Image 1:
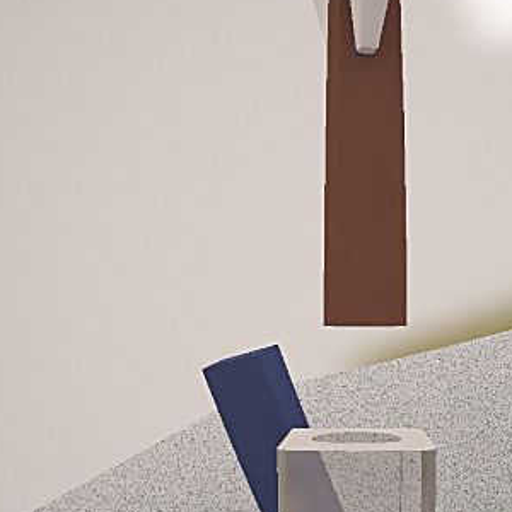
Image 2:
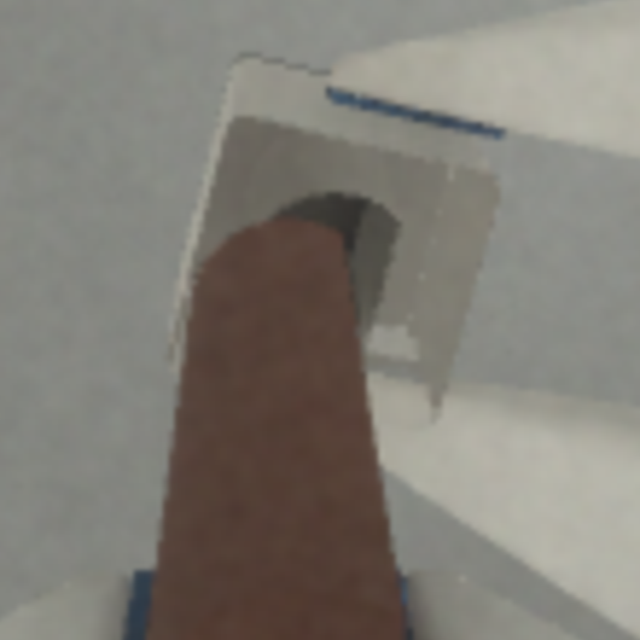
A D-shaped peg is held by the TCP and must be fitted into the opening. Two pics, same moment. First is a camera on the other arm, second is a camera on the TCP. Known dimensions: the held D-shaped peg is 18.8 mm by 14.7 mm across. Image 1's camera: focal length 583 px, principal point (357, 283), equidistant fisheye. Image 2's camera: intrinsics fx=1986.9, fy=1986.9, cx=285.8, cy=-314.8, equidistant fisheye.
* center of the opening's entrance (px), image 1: (357, 438)
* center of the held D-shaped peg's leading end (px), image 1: (365, 325)
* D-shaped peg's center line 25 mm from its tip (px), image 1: (365, 216)
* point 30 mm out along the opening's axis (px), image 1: (357, 298)
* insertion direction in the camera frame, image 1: [0.00, 0.99, -0.11]
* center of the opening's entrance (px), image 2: (333, 277)
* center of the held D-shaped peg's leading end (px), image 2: (286, 311)
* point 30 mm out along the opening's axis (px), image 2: (344, 361)
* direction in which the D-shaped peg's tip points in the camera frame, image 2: [-0.01, 0.03, 1.00]
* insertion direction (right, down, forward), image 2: [-0.01, 0.03, 1.00]
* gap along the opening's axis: 24.5 mm
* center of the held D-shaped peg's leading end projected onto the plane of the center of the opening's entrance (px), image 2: (284, 248)
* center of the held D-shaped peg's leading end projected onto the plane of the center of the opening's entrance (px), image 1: (365, 434)
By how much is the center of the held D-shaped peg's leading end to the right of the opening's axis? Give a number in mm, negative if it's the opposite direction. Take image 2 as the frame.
-5.0
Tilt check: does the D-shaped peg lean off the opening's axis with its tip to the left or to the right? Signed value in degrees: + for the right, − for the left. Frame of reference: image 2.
0
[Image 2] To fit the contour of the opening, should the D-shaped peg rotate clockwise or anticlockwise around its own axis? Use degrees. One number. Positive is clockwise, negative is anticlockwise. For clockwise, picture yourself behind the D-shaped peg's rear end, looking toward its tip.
15
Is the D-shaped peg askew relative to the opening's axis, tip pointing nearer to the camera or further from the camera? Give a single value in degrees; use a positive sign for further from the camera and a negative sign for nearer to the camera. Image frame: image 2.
0
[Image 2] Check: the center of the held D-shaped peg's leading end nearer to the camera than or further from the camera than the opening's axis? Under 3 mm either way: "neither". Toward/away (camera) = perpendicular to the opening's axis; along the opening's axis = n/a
nearer
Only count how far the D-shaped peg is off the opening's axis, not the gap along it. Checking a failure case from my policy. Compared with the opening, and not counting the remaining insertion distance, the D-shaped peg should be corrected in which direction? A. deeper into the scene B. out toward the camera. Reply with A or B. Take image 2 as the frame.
A
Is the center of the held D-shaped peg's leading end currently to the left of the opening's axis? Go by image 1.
no
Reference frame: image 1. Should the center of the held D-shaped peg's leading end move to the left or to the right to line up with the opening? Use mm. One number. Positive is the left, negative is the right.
1.8
